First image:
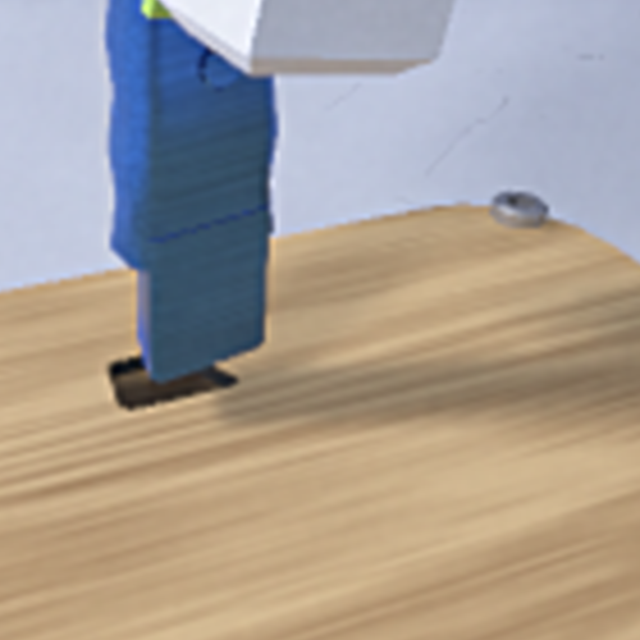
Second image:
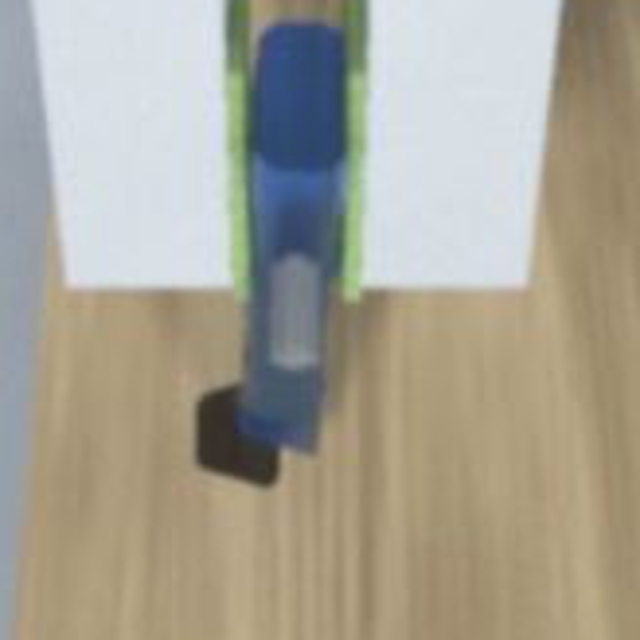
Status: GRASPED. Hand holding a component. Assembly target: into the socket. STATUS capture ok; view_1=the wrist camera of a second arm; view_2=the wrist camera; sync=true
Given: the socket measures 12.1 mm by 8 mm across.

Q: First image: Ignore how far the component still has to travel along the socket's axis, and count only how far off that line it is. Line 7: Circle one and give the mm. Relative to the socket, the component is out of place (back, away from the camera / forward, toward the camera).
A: Forward, toward the camera, 3.3 mm

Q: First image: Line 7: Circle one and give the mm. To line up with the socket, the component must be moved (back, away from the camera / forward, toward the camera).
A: Back, away from the camera, 3.3 mm

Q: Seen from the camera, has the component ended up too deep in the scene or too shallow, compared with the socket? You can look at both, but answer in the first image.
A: Too shallow

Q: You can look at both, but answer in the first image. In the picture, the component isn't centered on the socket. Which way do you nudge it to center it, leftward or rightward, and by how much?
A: Leftward, 2.2 mm

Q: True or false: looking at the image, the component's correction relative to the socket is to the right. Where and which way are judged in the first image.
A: False

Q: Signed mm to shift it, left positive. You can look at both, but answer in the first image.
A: 2.2 mm

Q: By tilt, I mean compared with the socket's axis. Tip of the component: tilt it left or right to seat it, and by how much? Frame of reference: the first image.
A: Left by 4°

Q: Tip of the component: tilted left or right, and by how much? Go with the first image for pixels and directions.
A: Right by 4°

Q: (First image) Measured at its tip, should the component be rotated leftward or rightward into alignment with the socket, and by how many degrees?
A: Leftward, 4°

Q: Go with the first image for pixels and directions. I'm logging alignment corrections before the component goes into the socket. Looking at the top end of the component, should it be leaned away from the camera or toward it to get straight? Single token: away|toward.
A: away

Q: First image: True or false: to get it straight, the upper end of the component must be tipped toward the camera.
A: False

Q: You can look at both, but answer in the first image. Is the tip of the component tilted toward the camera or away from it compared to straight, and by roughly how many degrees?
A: Away from the camera, 5°
